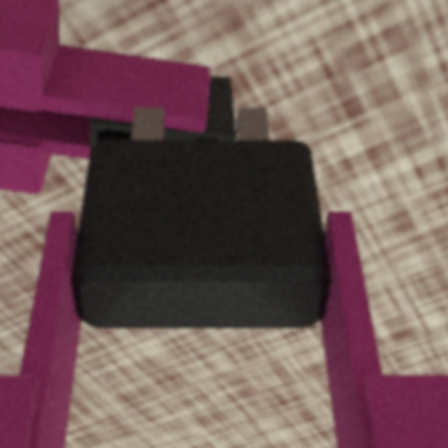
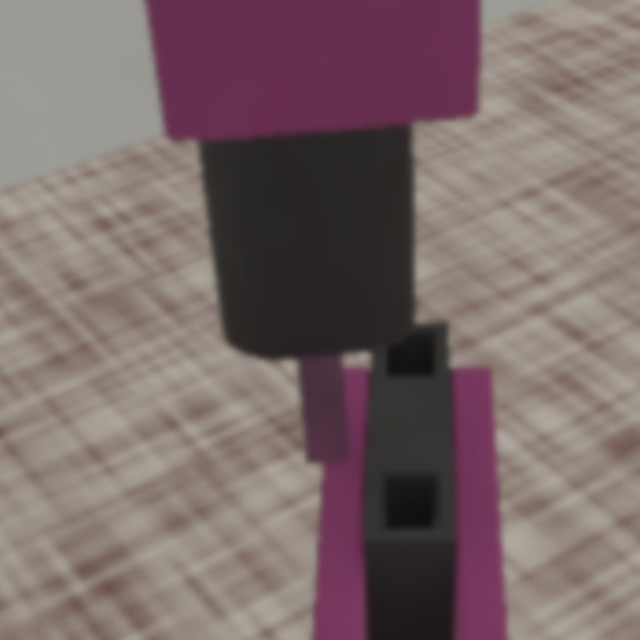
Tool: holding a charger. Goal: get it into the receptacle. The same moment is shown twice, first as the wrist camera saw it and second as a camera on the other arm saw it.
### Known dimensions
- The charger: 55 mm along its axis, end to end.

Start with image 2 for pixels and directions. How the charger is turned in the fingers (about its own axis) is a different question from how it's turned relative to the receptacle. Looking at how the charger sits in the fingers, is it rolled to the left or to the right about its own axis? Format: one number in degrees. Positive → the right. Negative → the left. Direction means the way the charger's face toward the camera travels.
0
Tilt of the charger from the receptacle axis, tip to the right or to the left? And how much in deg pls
Right, 1°
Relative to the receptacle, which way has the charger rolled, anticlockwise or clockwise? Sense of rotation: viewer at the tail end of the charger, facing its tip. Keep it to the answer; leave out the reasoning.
Anticlockwise
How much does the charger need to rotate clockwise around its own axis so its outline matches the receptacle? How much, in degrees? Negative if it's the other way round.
8
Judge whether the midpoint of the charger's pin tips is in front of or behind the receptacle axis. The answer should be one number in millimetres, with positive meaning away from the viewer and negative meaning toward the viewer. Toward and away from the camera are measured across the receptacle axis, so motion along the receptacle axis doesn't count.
7.8
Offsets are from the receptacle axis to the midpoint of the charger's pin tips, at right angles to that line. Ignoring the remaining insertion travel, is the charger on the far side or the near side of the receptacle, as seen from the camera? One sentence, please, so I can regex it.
It is on the far side.
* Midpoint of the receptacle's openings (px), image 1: (162, 143)
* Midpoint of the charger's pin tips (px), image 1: (200, 114)
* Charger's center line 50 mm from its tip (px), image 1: (200, 284)
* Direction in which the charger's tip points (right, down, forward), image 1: [0.00, -0.72, 0.70]
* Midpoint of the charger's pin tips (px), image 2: (315, 369)
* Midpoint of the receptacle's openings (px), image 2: (410, 421)
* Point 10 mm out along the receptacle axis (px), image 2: (410, 336)
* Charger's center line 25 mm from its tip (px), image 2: (298, 147)
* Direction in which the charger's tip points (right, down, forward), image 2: [0.01, 0.73, 0.69]
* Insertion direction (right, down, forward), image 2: [0.00, 0.75, 0.66]
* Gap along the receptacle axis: 0.6 mm
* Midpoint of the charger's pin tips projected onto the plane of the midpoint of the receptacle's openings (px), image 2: (315, 374)
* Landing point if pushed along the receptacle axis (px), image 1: (200, 112)
